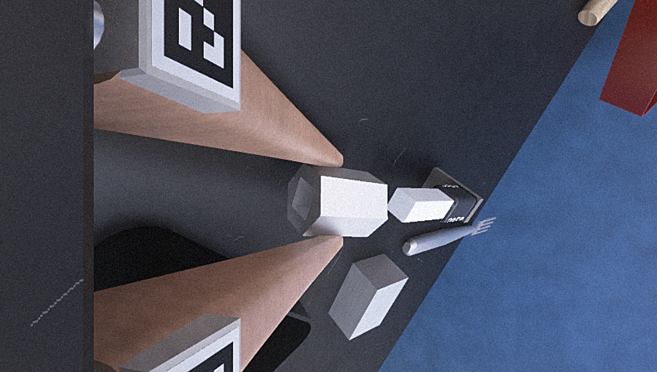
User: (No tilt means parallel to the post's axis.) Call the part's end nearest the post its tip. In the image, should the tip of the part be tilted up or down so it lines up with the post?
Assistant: up
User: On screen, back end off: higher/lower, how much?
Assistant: Higher, 5°
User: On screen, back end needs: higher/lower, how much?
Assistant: Lower, 5°
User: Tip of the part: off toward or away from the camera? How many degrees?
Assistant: Toward, 10°
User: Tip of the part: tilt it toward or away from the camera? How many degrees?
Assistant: Away, 10°
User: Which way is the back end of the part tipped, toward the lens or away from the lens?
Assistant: Away from the lens
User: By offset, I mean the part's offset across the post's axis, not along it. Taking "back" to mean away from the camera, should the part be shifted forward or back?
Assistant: forward
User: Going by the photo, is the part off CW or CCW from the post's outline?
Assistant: It's off 9° CCW.
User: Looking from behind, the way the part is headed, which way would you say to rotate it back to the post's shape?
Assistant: Clockwise.
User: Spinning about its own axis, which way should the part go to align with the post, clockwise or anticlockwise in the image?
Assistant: It should go clockwise.
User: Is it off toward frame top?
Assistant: Yes
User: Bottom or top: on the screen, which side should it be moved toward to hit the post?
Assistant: bottom
